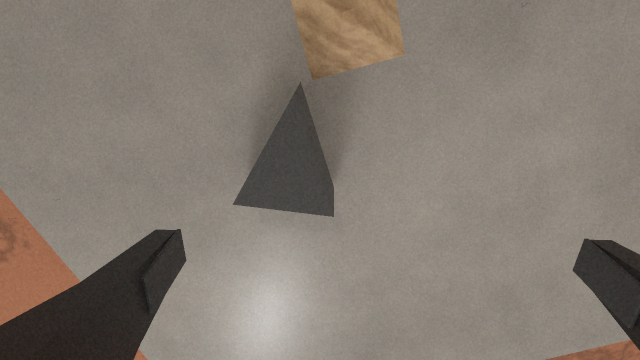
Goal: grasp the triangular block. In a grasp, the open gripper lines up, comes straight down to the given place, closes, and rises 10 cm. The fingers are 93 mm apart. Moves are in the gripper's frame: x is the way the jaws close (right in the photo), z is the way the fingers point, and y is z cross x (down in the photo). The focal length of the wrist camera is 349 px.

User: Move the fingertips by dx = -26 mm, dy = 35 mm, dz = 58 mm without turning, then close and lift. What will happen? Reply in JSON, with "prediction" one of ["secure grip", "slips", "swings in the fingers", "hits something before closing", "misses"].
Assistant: {"prediction": "misses"}

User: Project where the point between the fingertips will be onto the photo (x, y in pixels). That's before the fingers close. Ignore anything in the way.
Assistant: (296, 234)
